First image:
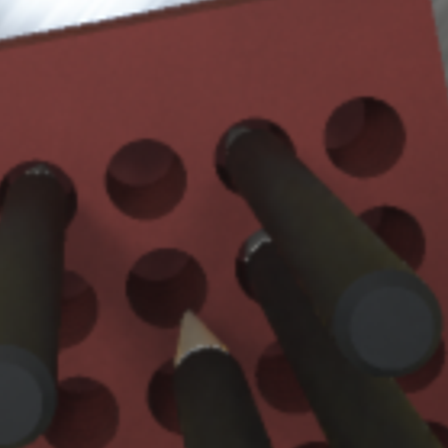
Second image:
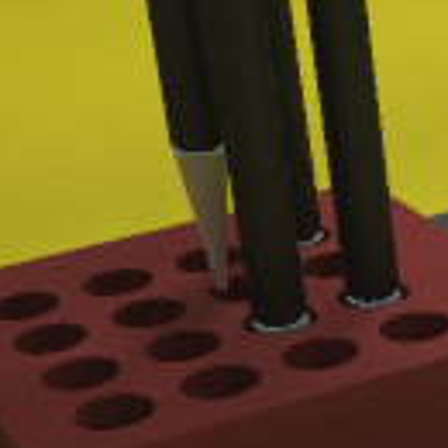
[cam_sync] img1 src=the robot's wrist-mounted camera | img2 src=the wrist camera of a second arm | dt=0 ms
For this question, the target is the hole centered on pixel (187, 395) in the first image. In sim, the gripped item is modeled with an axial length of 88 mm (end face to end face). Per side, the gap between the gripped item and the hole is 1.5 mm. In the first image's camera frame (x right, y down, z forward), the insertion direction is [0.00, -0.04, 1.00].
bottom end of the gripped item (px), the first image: [189, 317]
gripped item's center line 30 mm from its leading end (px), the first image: [216, 410]
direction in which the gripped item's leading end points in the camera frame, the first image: [-0.01, -0.03, 1.00]
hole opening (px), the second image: [149, 312]
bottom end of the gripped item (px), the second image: [222, 287]
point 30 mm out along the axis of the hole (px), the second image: [112, 114]
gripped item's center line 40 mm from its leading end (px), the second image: [179, 18]
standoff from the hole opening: 1.9 mm
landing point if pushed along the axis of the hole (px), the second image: [224, 298]
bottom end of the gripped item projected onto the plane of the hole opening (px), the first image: [187, 312]

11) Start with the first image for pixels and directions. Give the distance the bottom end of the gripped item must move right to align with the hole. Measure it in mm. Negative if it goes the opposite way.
-2.8

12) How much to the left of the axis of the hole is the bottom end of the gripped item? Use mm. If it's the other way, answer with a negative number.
-2.8

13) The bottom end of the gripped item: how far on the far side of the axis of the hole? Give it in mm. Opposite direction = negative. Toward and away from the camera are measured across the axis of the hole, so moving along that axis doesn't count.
-10.7

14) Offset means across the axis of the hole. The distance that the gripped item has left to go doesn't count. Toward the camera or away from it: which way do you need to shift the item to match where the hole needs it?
Away

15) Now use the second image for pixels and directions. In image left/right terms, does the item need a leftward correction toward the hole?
Yes
